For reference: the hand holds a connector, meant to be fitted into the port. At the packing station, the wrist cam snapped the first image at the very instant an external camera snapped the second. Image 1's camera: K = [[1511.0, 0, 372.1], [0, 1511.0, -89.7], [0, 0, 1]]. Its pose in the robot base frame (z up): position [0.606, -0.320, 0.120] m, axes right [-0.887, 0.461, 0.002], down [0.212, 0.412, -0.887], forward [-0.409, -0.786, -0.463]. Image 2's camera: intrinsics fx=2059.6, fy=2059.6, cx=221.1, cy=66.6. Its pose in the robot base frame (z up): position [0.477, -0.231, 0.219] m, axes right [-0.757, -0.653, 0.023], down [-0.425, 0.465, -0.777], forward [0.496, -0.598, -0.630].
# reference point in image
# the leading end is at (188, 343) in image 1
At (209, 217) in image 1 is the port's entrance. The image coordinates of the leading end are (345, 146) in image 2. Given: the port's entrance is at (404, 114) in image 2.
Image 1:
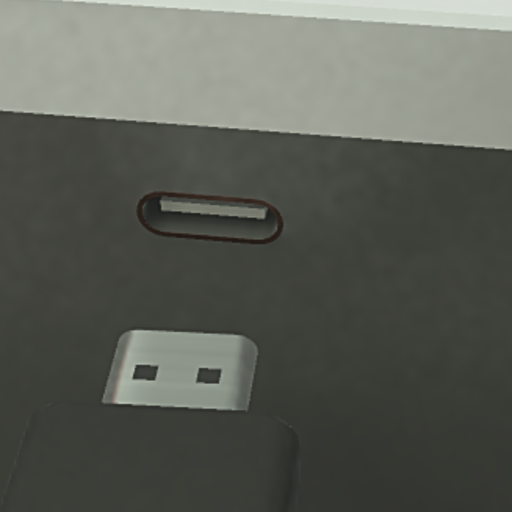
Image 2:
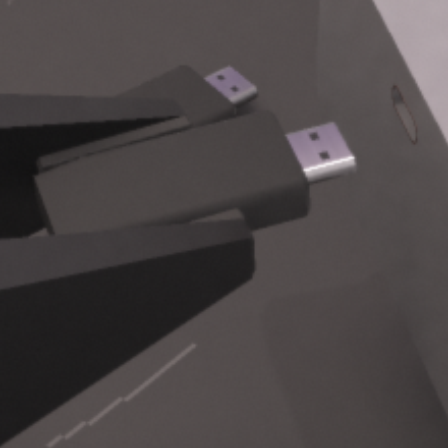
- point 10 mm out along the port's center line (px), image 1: (171, 330)
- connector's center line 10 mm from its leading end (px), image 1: (156, 488)
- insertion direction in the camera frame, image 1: [0.12, -0.46, 0.88]
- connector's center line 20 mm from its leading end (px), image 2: (187, 188)
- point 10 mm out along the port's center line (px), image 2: (325, 126)
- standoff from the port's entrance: 7.3 mm
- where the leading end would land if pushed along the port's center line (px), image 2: (402, 137)
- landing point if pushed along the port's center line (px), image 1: (215, 262)

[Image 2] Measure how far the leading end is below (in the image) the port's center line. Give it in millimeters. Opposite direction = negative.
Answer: 2.8

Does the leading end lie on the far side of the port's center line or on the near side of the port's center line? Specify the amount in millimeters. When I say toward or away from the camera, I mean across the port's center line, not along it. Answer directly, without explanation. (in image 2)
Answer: 2.3 mm to the far side

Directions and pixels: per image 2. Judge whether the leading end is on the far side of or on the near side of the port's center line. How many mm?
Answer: 2.3 mm to the far side

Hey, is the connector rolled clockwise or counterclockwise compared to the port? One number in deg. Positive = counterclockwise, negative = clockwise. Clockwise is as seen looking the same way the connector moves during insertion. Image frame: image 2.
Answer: 0

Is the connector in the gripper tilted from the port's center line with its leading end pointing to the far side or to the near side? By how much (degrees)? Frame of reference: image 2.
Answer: 1° to the near side

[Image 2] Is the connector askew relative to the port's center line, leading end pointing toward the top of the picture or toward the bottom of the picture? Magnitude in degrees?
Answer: 6° up

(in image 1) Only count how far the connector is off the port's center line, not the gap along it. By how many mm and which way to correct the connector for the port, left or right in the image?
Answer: 1.2 mm left

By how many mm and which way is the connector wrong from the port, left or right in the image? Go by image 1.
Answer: 1.2 mm right
